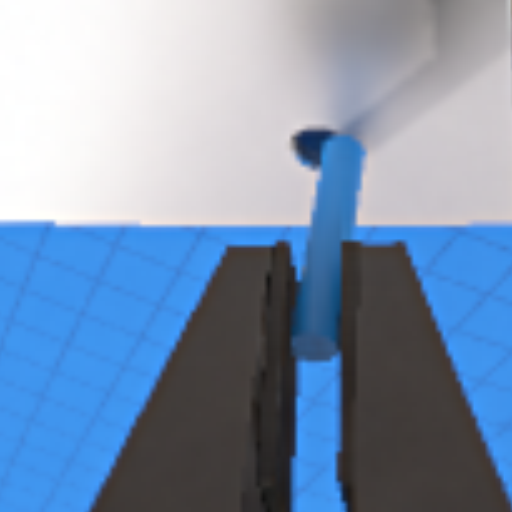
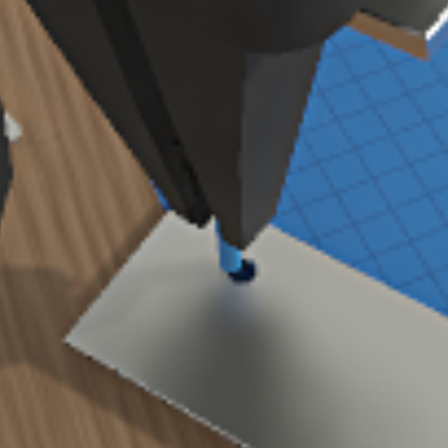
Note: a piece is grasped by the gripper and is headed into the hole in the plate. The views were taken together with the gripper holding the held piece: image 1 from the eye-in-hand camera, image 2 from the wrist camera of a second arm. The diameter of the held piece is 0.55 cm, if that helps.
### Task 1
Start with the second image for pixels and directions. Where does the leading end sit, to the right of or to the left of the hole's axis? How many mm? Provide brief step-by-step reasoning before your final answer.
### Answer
Leading end at (231, 263), hole at (241, 270)
Gap along the axis ≈ 0.1 mm
Pushed straight in, it lands at (231, 264)
Its miss has a component of 10.0 px to the left
Scale that way ≈ 4.02 px/mm
Offset = 10.0 / 4.02 = 2.5 mm
So: 2.5 mm left

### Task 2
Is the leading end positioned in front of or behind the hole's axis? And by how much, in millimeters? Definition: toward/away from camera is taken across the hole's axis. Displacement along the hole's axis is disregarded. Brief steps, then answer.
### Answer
The second image: leading end at (231, 263), hole at (241, 270)
The first image: leading end at (344, 150), hole at (319, 149)
Let g be the gap along the axis, d the offset away from the second image's camera, and s the offset to the right in the second image
s ≈ -2.5 mm
In the second image it looks 2.0 mm out along the axis: 0.53 g + 0.85 d + 0.01 s = 2.0
In the first image it looks 3.3 mm across the axis (right is positive): 0.83 d - 0.56 s = 3.3
Solving: g = 0.1 mm, d = 2.3 mm
So: 2.3 mm behind

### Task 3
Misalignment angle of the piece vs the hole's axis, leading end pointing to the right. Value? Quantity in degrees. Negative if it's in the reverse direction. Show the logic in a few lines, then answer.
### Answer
Leading end at (231, 263)
10 mm back along its center line: (228, 241)
If it were straight, that would be at (228, 241)
The difference has a component of 0.0 px to the right
At about 4.11 px/mm, that's 0.0 / 4.11 = 0.0 mm
Its rear end leans asin(0.0 / 10) = 0° that way
So: 0

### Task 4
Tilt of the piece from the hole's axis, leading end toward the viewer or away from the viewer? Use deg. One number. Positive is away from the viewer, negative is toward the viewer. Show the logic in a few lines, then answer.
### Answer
Leading end at (231, 263)
10 mm back along its center line: (228, 241)
If it were straight, that would be at (228, 241)
The difference has a component of 0.0 px away from the viewer
At about 3.44 px/mm, that's 0.0 / 3.44 = 0.0 mm
Its rear end leans asin(0.0 / 10) = 0° that way
So: 0
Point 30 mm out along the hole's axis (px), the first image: (285, 334)
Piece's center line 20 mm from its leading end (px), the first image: (325, 269)
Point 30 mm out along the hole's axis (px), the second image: (234, 201)
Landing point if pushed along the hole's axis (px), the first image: (344, 150)
